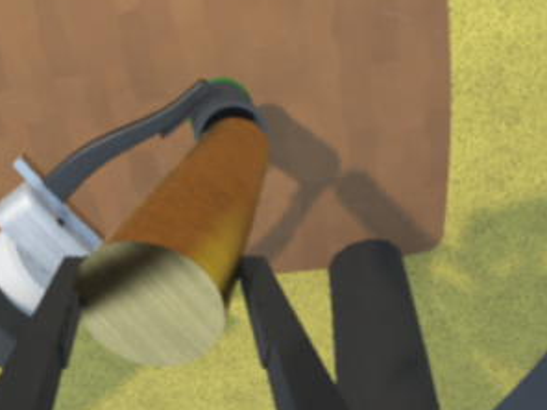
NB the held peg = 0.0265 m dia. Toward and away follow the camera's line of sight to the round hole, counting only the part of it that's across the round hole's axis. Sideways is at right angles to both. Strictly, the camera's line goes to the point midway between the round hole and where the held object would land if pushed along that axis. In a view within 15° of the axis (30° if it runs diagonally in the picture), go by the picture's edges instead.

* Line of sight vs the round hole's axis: 20°
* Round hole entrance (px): (231, 136)
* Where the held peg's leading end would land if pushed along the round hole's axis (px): (221, 122)
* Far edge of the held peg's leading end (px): (246, 184)

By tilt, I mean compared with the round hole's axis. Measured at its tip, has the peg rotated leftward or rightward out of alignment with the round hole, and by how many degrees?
Rightward, 13°
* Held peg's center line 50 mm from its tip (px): (208, 200)

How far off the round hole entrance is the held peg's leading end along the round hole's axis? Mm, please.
Hard to tell at this size: roughly 35 to 58 mm. A closer look would help.

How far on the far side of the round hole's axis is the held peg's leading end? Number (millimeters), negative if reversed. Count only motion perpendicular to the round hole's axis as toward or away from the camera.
-8.0
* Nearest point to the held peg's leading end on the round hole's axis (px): (246, 169)
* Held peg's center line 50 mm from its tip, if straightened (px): (259, 214)
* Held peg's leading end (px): (234, 153)

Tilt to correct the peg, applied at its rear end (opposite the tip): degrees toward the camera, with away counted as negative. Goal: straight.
-11°
